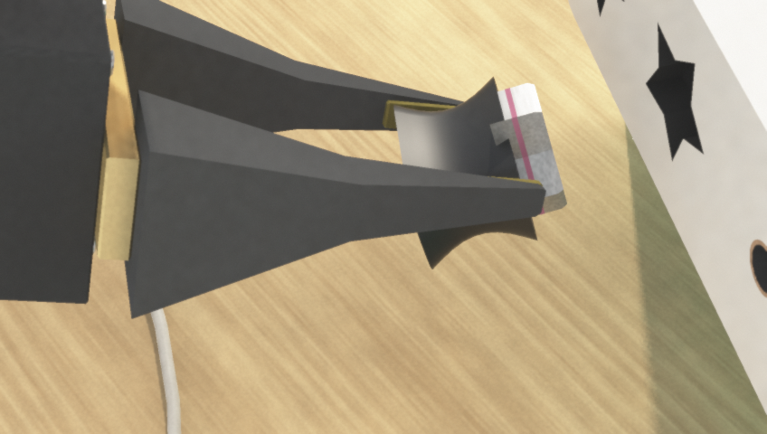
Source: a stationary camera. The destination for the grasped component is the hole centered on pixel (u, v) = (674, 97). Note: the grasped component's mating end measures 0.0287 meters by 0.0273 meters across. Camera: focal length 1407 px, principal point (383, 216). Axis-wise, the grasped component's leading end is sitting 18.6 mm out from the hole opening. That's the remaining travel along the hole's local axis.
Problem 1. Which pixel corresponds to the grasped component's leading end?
(551, 146)
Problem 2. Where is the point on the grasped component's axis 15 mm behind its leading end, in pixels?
(484, 164)
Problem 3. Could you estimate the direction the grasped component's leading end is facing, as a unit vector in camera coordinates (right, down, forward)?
[0.96, -0.27, -0.12]
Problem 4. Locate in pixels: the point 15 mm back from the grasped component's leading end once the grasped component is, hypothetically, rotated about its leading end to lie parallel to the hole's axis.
(485, 160)
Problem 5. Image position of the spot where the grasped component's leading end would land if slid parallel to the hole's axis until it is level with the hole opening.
(632, 128)
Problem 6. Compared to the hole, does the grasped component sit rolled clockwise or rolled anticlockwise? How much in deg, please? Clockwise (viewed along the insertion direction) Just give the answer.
11.8° anticlockwise
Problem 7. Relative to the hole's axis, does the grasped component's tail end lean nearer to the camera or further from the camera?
Further
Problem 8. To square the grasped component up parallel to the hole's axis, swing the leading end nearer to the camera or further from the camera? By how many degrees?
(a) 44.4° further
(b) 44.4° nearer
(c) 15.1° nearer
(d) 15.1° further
d
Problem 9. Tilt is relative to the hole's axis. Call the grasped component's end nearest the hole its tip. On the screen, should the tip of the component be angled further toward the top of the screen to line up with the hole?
No
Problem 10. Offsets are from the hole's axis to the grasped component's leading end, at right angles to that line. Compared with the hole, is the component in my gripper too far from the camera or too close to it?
It's too far from the camera.
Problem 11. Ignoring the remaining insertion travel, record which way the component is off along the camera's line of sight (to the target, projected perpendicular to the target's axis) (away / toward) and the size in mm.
Away, 29 mm
